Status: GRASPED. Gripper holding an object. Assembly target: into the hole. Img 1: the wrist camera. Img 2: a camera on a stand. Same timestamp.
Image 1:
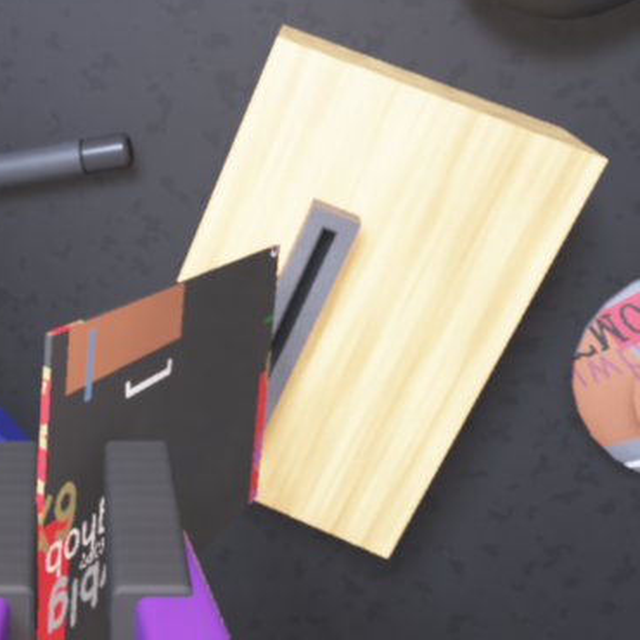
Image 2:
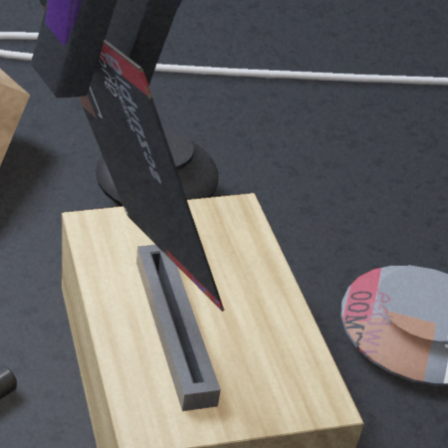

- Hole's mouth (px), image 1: [279, 340]
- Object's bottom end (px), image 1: [266, 372]
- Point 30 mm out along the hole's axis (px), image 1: [275, 398]
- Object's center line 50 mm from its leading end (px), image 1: [159, 449]
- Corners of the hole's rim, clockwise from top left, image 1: [323, 228], [336, 234], [239, 444], [227, 438]
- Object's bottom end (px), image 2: [172, 260]
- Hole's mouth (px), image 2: [176, 312]
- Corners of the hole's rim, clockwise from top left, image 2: [151, 252], [160, 251], [204, 381], [194, 382]
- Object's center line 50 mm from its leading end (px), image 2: [126, 136]
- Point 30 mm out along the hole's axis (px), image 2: [184, 242]
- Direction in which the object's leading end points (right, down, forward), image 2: [0.30, 0.68, 0.67]
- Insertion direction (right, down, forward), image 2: [-0.03, 0.75, 0.66]
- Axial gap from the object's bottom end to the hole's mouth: 22 mm
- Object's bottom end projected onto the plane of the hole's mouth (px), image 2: [167, 311]
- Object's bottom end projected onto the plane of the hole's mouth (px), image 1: [271, 332]
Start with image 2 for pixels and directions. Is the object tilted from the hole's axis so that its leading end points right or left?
Right
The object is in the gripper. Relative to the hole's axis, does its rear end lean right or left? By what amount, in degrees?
Left, 18.3 degrees
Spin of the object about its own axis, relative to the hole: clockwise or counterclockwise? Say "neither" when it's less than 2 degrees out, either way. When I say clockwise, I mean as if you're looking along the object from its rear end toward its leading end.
Counterclockwise
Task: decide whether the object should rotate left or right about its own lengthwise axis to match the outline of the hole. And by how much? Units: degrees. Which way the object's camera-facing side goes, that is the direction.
Left, 18.6 degrees
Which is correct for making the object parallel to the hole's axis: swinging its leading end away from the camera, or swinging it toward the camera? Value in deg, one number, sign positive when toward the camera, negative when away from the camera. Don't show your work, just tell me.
5.5
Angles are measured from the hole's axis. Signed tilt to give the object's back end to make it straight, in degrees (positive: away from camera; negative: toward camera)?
+5.5°
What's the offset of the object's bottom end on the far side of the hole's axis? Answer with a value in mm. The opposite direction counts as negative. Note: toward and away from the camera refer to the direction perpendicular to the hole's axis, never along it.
0
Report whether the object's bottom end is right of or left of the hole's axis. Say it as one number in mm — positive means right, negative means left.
-3
